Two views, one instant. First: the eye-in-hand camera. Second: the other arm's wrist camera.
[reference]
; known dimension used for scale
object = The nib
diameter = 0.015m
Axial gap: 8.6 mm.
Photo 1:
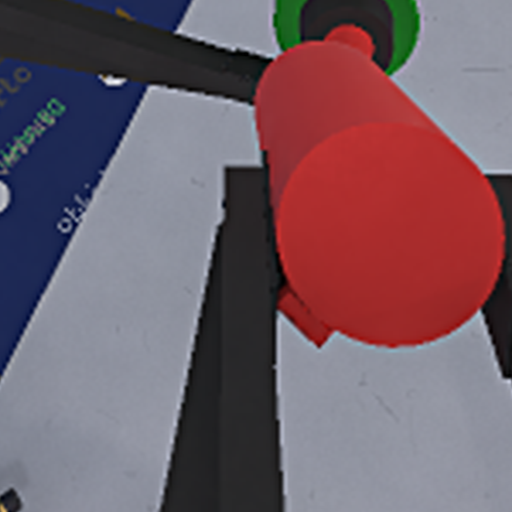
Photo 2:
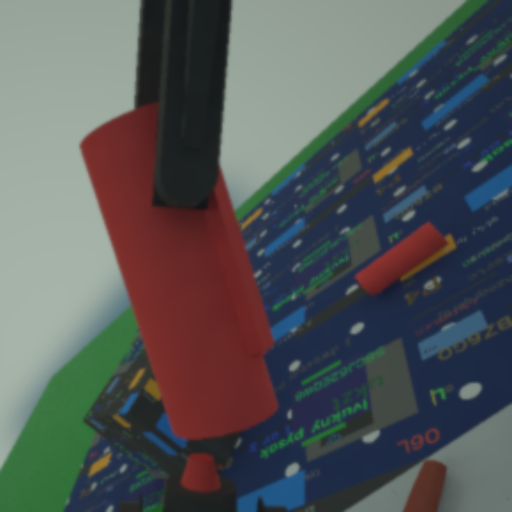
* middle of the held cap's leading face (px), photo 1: (323, 109)
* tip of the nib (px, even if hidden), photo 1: (349, 64)
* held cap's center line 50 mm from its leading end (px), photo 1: (379, 215)
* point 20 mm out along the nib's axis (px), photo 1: (356, 134)
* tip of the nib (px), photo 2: (201, 457)
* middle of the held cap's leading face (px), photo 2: (224, 419)
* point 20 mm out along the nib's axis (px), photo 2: (203, 356)
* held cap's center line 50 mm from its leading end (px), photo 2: (141, 157)
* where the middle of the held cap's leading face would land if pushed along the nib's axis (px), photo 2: (222, 463)
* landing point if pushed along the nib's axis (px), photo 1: (322, 81)

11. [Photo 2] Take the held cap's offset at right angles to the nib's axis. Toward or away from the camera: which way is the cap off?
Toward the camera

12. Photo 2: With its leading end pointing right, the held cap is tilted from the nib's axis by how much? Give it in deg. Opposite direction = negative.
18

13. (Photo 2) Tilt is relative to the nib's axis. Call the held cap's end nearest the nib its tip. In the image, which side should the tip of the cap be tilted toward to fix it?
Left

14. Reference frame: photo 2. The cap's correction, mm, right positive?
-4.0 mm
